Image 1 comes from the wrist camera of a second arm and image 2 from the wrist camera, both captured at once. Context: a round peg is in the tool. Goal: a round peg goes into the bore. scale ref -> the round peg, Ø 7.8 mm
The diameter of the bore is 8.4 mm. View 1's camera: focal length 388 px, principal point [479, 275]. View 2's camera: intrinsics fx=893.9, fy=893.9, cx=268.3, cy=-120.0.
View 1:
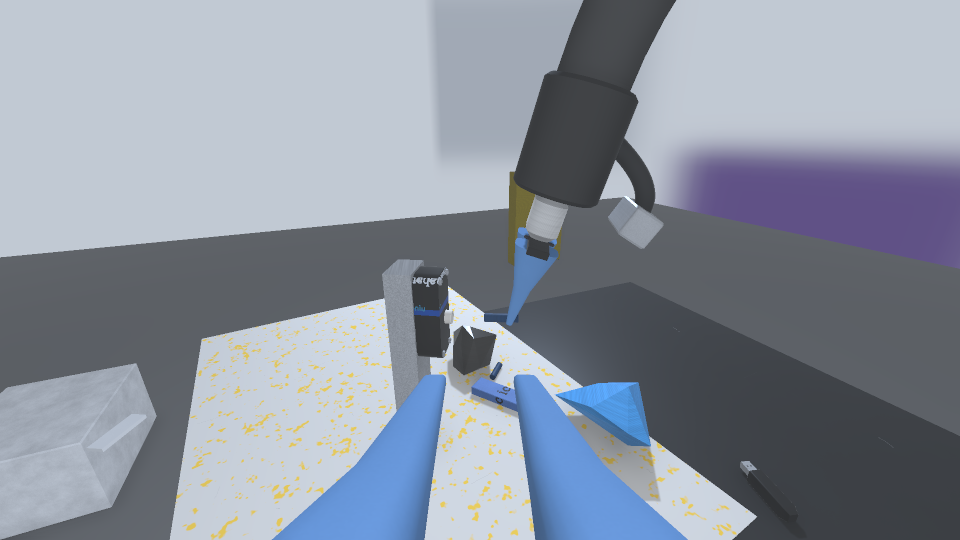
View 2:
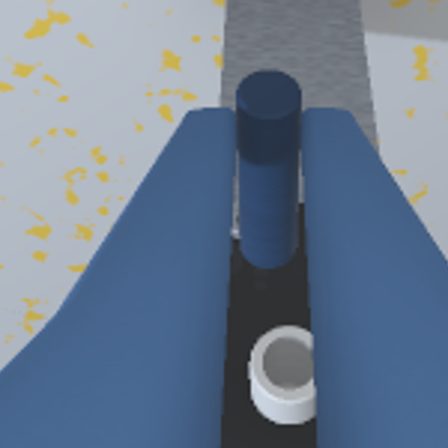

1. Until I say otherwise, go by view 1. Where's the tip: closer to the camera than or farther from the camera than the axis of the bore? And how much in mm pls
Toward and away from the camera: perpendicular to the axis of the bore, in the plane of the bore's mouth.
farther, 3.0 mm
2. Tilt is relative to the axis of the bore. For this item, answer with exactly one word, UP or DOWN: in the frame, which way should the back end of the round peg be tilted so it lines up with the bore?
DOWN
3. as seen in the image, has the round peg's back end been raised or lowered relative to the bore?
it's been raised.
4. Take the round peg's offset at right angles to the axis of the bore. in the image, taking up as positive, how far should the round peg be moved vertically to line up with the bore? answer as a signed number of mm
-1.3 mm
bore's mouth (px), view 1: [452, 316]
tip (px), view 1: [484, 317]
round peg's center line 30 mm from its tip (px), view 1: [518, 318]
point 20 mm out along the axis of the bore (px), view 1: [474, 318]
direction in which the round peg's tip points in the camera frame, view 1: [-0.99, -0.01, 0.16]
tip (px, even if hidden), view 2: [268, 244]
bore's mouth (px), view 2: [289, 362]
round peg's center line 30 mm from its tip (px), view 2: [268, 93]
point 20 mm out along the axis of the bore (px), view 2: [291, 282]
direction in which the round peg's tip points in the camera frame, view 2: [0.00, 0.83, 0.56]
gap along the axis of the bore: 28.2 mm
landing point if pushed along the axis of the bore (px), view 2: [268, 360]
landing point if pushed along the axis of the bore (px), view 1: [453, 315]
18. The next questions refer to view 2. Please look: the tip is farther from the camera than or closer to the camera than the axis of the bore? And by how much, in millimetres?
farther, 0.1 mm
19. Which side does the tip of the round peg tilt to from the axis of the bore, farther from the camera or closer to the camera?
farther
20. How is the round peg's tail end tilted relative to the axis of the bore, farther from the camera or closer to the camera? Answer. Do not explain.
closer
